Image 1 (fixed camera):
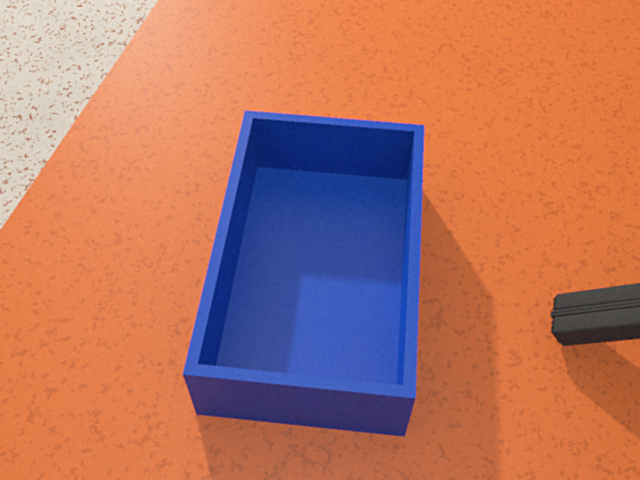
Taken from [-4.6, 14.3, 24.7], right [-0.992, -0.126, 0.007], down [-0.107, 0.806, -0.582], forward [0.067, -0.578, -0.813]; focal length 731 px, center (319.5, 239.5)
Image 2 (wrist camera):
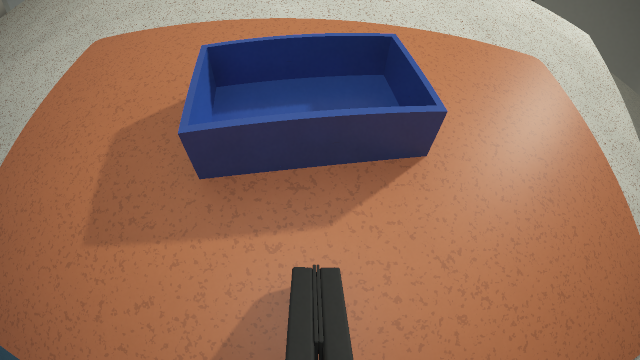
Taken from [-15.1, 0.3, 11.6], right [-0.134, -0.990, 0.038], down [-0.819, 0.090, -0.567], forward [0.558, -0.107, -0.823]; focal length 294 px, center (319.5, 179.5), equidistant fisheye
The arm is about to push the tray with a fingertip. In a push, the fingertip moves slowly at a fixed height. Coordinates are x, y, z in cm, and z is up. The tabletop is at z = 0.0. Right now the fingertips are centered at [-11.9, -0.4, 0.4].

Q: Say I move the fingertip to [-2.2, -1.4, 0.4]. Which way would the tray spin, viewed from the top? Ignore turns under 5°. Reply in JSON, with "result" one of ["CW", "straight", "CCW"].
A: {"result": "straight"}

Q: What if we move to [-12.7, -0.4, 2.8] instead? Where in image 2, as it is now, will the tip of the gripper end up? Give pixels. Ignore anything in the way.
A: [321, 278]
